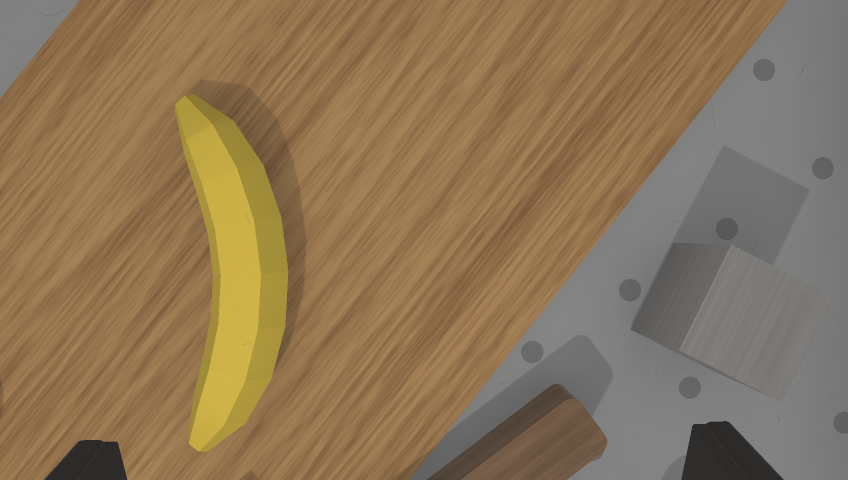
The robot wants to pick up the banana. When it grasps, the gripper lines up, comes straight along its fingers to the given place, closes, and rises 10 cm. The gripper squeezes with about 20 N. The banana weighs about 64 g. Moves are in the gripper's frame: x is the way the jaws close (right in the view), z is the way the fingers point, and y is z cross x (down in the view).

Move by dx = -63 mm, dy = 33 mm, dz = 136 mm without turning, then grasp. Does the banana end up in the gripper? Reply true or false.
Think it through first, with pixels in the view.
Open fingertips: [144, 296] and [359, 291]
Their height above the table: 11 mm
Way in: clear.
The fingers overlap it by 19 mm from their tips.
Width at the pads: 30 mm
Once gripped, the pads press on it head-on.
Weight: about 64 g
Center of mass: [235, 273]
The pads can hold that.
Answer: true
